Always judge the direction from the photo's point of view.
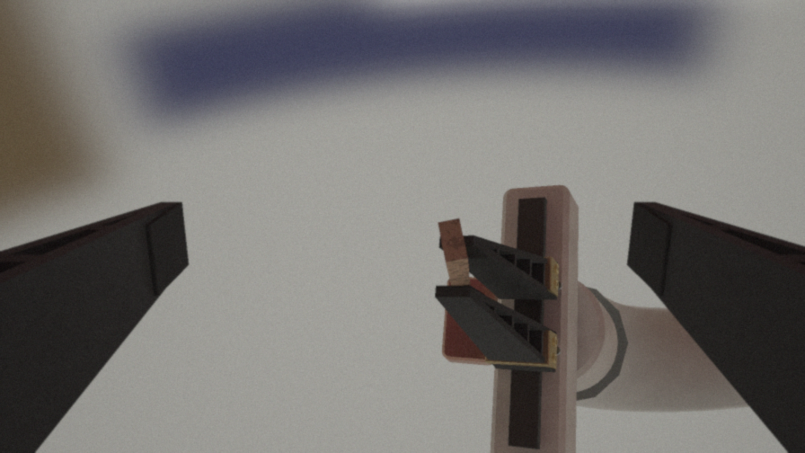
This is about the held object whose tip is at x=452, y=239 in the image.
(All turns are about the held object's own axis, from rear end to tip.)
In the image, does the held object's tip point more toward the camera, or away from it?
Toward
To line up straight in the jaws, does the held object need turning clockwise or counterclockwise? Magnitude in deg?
Clockwise, 15 deg
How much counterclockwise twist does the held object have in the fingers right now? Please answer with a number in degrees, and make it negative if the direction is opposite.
15
